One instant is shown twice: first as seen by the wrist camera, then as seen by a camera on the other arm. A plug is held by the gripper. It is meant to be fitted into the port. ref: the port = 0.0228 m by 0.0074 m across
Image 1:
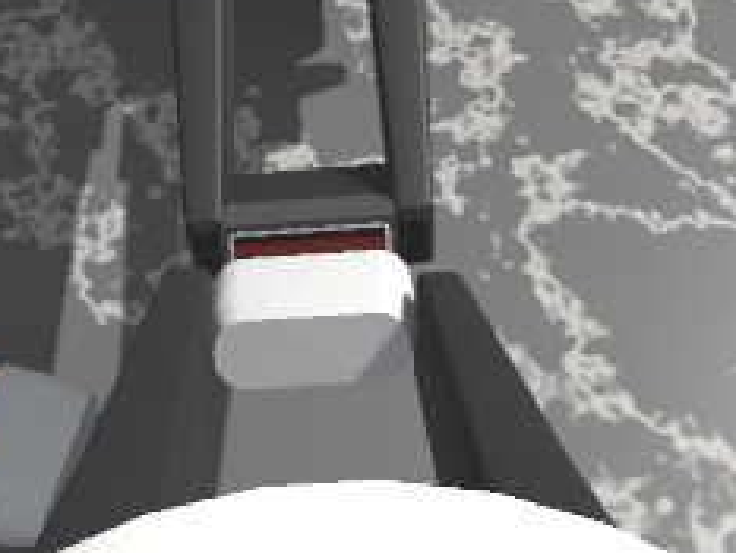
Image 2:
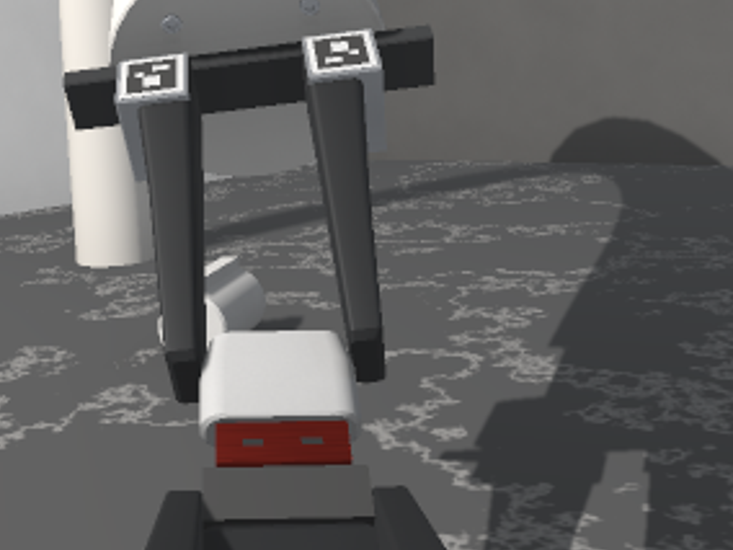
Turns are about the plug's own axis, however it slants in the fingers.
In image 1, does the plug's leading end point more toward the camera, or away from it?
Away
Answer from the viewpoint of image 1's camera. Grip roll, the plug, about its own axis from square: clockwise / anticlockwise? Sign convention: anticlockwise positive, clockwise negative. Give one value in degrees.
6
